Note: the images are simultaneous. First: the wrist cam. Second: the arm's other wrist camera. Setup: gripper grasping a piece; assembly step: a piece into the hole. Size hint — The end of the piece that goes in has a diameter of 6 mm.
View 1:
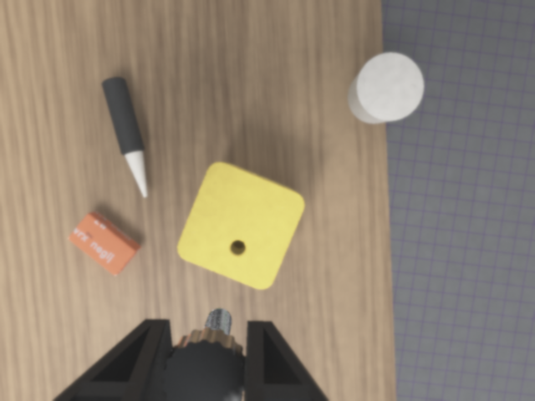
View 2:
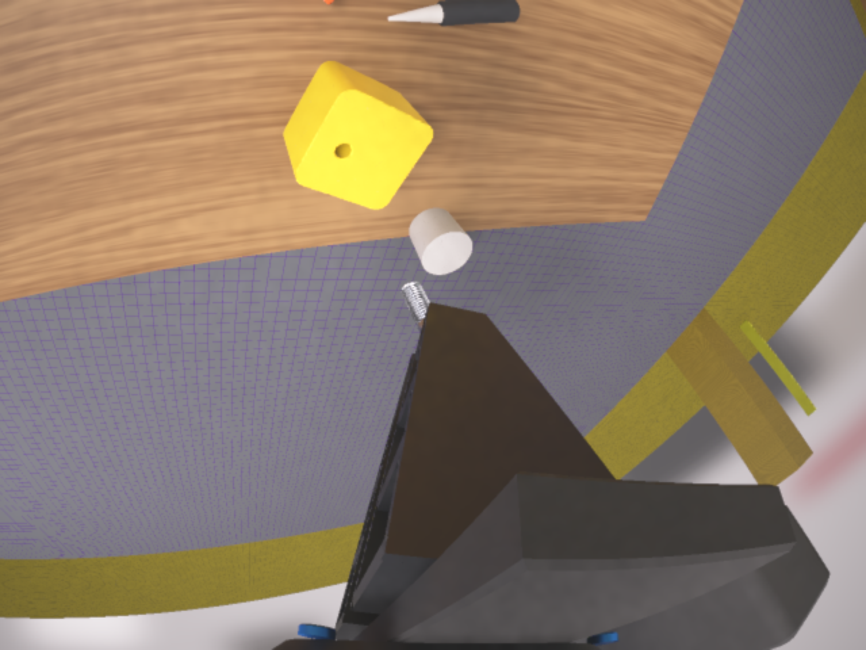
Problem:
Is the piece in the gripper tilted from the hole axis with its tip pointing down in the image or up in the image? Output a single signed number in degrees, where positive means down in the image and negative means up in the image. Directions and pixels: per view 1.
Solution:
0
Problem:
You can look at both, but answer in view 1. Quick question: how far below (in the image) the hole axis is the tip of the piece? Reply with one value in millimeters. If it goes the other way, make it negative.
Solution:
1
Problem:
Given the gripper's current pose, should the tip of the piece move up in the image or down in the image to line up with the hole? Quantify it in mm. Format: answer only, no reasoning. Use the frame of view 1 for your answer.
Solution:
up, 1 mm
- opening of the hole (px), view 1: (237, 247)
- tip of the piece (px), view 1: (219, 319)
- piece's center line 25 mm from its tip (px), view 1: (206, 373)
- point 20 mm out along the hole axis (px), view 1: (235, 257)
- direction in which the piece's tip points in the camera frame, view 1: [-0.01, -0.07, 1.00]
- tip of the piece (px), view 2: (410, 289)
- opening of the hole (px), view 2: (343, 151)
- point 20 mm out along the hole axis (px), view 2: (355, 175)
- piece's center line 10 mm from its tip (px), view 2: (423, 315)
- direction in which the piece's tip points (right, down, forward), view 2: [-0.37, -0.72, 0.59]
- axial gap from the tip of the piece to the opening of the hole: 83 mm
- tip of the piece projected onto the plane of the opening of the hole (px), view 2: (342, 151)
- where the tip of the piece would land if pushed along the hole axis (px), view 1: (237, 249)
